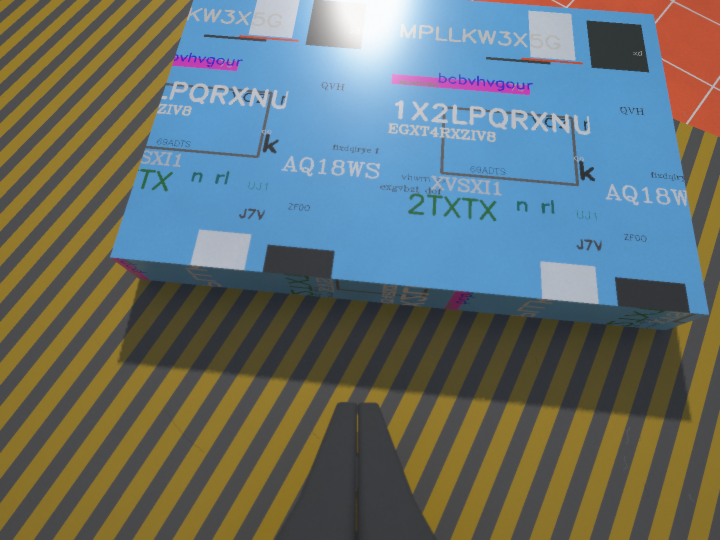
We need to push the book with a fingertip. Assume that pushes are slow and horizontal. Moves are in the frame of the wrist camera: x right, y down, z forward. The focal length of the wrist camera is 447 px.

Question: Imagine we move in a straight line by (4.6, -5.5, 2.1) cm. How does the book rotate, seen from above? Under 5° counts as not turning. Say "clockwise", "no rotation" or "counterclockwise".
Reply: counterclockwise

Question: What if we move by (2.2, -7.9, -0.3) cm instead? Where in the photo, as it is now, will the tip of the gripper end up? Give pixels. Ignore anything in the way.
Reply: (436, 137)

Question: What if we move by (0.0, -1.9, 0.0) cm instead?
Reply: (357, 347)
